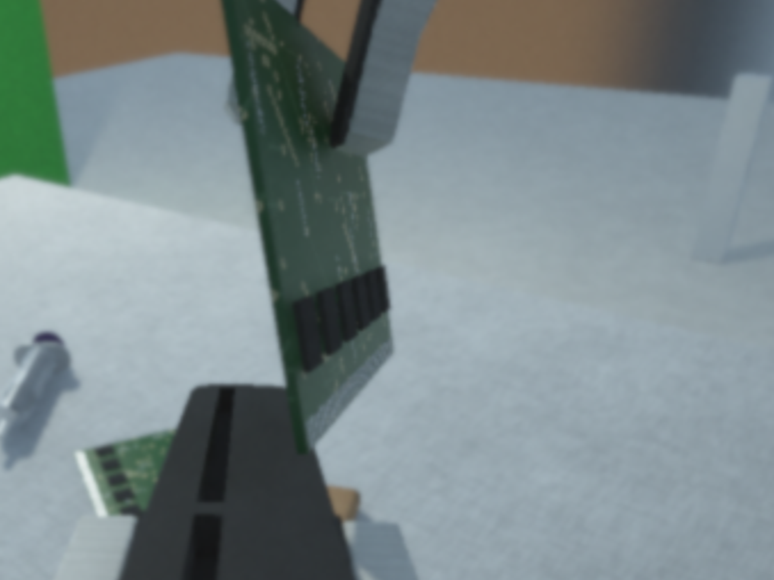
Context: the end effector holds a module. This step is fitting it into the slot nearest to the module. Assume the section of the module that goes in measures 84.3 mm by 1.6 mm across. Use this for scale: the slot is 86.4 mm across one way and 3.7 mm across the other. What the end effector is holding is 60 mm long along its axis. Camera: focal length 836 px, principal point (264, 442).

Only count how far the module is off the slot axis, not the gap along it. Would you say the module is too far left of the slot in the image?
No
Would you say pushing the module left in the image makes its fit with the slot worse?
No
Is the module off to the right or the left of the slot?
It's off to the right.
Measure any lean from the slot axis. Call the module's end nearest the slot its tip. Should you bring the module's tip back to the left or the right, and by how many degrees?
The left, 12°
